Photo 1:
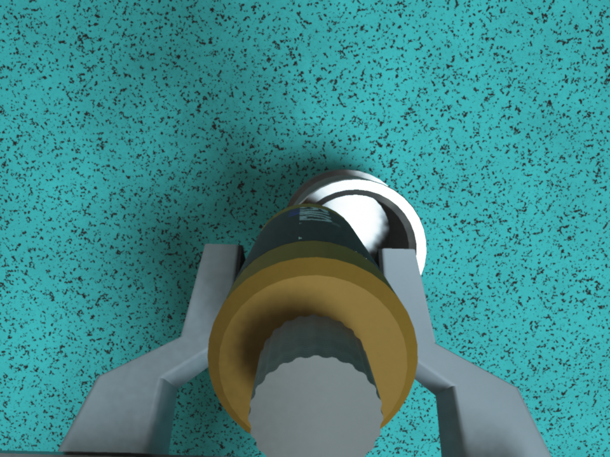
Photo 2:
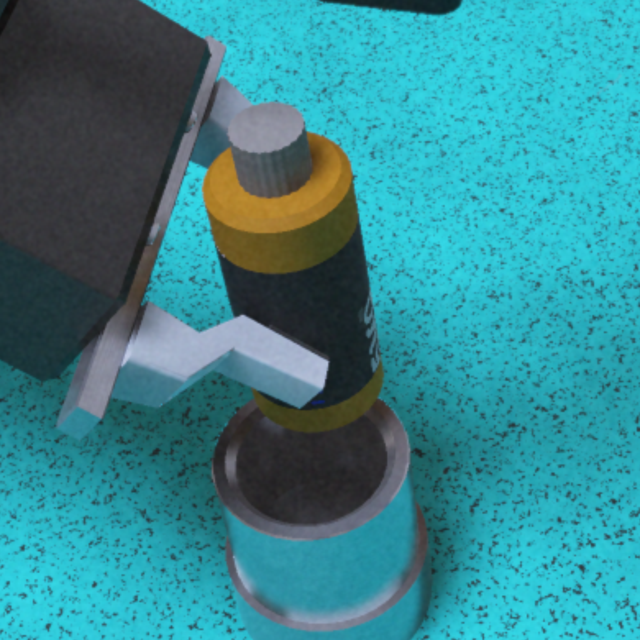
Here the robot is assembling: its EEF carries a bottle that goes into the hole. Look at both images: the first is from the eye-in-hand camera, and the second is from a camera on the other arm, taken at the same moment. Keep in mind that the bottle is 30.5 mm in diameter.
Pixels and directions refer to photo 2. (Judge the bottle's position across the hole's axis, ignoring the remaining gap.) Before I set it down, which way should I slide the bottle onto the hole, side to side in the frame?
Left

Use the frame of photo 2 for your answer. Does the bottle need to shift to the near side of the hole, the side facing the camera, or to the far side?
near

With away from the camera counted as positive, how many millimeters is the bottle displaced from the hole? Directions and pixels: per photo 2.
14 mm

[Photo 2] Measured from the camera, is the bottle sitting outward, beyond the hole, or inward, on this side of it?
Outward
